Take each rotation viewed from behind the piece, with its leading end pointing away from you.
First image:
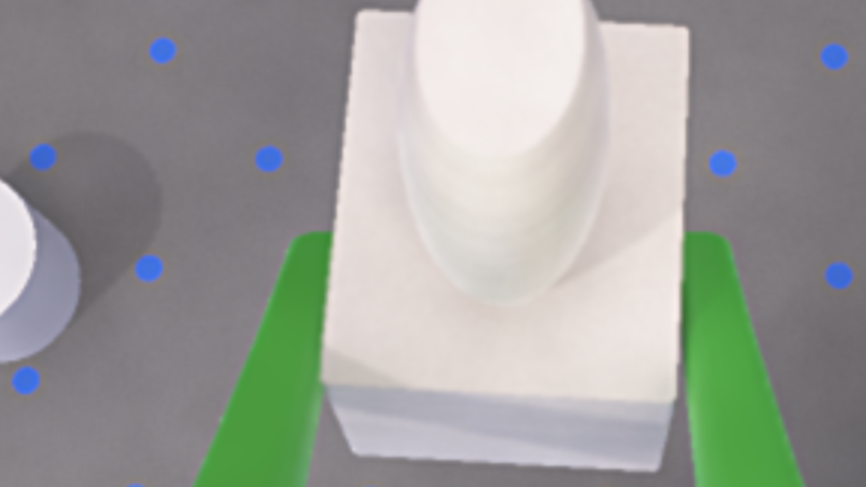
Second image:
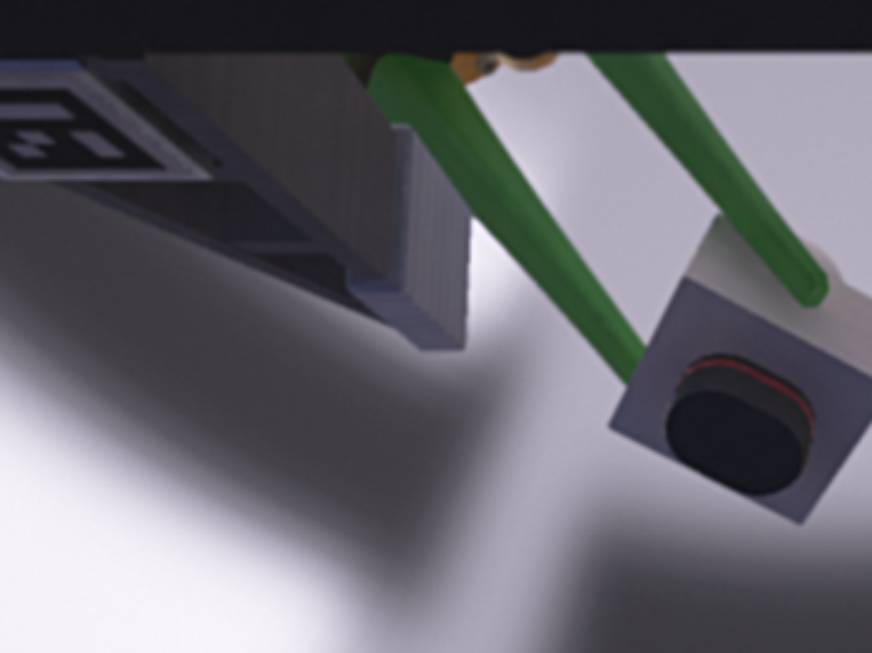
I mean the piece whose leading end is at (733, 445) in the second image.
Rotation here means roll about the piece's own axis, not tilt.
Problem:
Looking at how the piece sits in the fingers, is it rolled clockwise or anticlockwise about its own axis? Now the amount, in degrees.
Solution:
Clockwise, 3 degrees
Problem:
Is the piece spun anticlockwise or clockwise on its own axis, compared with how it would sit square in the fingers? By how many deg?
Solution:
Clockwise, 3 degrees
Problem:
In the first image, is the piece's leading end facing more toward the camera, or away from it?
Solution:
Away
